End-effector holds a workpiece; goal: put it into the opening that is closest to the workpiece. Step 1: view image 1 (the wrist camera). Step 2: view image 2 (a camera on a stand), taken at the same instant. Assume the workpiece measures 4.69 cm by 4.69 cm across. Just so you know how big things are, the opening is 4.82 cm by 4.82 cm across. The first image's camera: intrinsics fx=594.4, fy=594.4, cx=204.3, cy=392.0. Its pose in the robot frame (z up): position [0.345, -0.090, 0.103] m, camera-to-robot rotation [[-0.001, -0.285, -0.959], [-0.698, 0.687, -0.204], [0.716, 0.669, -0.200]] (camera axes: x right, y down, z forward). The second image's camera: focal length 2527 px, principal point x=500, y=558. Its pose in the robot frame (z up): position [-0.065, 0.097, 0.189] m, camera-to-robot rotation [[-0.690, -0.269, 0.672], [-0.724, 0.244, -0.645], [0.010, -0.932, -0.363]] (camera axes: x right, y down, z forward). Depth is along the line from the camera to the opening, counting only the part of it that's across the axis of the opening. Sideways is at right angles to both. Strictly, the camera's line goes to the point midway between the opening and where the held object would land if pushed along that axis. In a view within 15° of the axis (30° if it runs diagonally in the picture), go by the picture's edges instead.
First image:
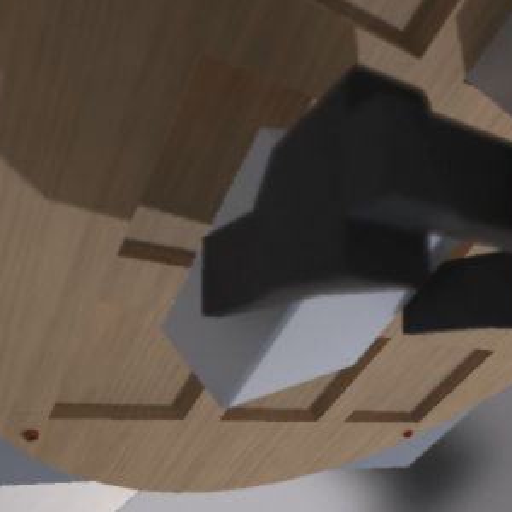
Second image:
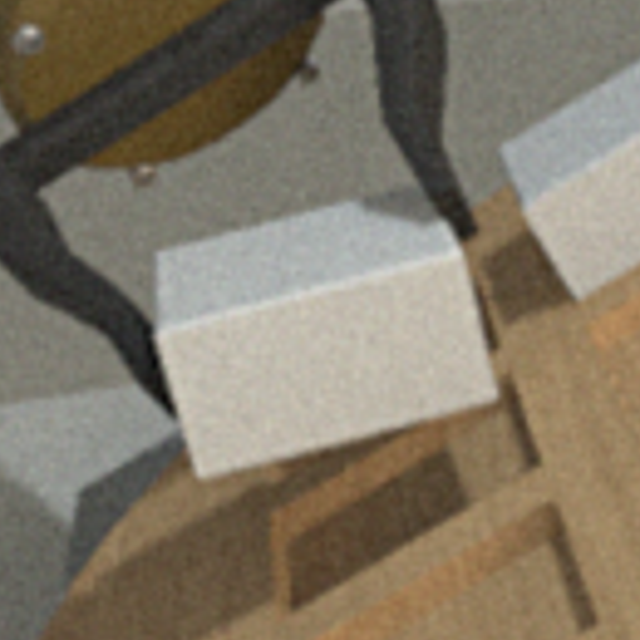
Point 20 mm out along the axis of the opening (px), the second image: x=332, y=392
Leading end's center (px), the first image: x=280, y=232
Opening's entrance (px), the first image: x=245, y=191
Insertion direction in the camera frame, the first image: [-0.32, -0.76, 0.56]
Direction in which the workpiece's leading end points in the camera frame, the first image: [-0.56, -0.74, 0.37]
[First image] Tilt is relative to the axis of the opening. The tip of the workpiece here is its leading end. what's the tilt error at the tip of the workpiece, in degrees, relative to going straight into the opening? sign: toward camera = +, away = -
+15°
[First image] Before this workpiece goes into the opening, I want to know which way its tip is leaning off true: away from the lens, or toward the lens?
Toward the lens
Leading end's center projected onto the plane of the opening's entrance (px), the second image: x=397, y=487
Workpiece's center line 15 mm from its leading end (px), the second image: x=313, y=309
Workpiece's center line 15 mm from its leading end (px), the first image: x=324, y=279
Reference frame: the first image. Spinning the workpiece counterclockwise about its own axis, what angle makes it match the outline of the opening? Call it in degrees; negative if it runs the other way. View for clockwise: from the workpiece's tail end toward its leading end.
-2
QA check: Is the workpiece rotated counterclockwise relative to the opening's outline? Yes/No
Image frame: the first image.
Yes
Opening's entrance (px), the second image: x=398, y=491
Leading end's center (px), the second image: x=337, y=396
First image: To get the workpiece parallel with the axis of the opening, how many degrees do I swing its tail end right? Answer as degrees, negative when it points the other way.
-9
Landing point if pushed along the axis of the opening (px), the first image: x=249, y=184
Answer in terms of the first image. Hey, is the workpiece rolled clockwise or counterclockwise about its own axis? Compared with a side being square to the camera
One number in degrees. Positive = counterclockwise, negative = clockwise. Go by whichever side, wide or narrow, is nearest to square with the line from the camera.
+29
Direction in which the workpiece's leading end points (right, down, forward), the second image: [0.23, 0.90, 0.38]
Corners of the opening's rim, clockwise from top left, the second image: x=270, y=515, x=510, y=371, x=542, y=464, x=275, y=624
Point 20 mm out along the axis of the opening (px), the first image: x=279, y=243
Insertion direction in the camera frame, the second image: [0.51, 0.78, 0.36]
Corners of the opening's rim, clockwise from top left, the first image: x=202, y=53, x=378, y=124, x=274, y=282, x=116, y=255
